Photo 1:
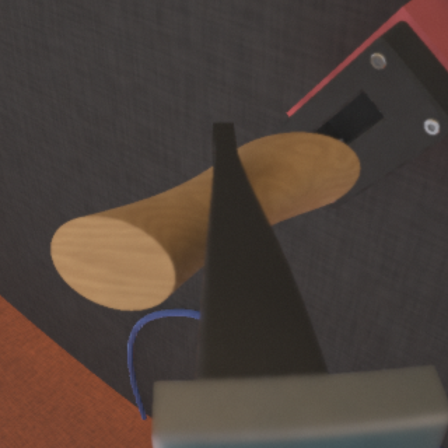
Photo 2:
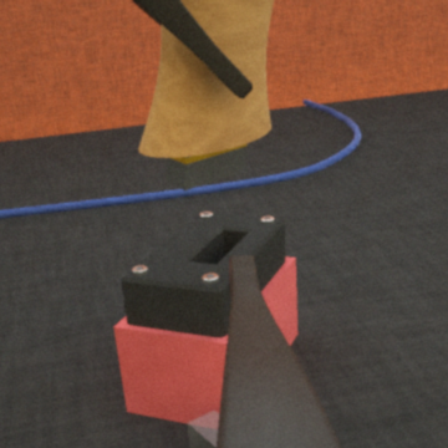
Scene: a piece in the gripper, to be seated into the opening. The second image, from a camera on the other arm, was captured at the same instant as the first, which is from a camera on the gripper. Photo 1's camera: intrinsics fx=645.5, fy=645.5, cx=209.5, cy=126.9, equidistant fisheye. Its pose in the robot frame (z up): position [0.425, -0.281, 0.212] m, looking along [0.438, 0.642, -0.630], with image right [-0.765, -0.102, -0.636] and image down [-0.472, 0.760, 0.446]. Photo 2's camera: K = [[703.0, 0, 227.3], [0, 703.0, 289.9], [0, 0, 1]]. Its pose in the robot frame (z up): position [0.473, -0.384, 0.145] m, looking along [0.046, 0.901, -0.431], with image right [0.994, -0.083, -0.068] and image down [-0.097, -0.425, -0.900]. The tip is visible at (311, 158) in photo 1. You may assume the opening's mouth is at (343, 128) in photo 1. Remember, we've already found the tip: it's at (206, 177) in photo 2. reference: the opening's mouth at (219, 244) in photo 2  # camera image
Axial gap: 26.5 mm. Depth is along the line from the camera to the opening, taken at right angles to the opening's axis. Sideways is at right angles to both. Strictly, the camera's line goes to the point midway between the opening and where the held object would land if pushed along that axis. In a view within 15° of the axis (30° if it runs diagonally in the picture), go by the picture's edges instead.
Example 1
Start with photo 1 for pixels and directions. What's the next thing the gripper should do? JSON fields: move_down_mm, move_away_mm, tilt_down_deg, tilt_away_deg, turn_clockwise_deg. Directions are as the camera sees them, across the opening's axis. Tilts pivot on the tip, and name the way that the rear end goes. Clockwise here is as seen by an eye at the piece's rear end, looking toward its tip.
{"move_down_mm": -0.3, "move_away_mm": 6.4, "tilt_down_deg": 10, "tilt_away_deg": 2, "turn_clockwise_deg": -19}
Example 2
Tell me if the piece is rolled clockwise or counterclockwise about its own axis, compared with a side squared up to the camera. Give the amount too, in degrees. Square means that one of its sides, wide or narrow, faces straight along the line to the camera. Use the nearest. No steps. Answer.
12° clockwise
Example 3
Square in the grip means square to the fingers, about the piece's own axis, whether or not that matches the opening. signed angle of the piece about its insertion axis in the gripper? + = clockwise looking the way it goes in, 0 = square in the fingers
-29°
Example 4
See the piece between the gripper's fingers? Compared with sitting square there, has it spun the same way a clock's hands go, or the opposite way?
It has spun the opposite way to a clock's hands, by 29°.
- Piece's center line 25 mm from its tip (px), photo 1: (253, 188)
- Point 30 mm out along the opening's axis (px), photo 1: (293, 173)
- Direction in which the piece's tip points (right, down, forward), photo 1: [0.73, -0.29, 0.62]
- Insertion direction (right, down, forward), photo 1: [0.64, -0.45, 0.63]
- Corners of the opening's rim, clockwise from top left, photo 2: (187, 260), (223, 227), (249, 229), (215, 263)
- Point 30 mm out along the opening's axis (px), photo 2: (212, 161)
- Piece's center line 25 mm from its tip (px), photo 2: (212, 102)
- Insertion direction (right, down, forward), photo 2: [0.07, 0.90, 0.43]
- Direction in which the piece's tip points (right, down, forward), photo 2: [-0.09, 0.86, 0.51]
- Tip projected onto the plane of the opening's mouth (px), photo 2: (212, 251)
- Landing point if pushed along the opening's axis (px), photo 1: (354, 119)
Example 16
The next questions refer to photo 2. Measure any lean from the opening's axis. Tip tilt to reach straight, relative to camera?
5° toward the camera.
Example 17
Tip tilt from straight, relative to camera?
5° away from the camera.
